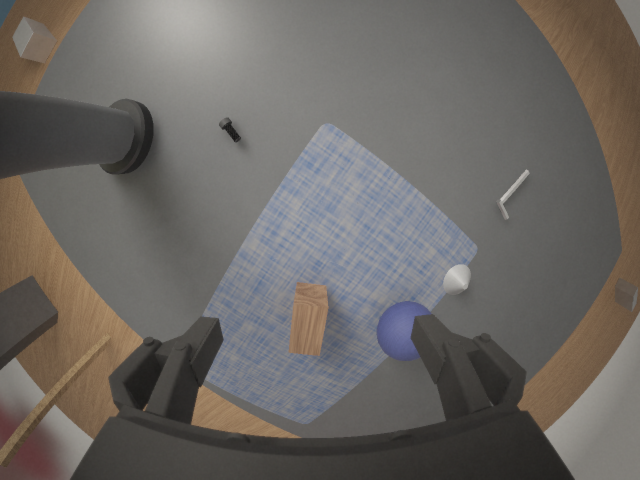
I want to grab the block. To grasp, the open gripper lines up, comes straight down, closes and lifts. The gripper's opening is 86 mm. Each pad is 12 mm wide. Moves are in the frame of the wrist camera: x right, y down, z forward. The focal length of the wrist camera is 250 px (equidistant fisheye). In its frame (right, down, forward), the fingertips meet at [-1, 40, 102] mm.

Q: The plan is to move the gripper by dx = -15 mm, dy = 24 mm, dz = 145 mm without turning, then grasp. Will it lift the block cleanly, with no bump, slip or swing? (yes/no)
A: yes

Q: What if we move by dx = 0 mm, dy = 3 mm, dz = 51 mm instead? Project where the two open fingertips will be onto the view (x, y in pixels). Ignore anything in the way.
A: [251, 307] and [384, 305]

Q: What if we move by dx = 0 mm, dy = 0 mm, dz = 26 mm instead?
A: [238, 313] and [396, 311]

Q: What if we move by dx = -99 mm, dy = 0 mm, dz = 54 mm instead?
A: [136, 291] and [233, 299]

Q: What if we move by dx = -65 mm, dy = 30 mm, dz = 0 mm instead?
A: [129, 363] and [271, 387]

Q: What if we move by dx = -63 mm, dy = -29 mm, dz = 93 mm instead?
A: [194, 253] and [292, 253]

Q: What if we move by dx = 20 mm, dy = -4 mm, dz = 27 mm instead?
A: [273, 307] and [427, 302]

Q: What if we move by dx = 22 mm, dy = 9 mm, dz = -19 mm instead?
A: [261, 372] and [471, 355]

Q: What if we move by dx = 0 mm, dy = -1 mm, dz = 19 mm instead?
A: [234, 315] and [400, 314]
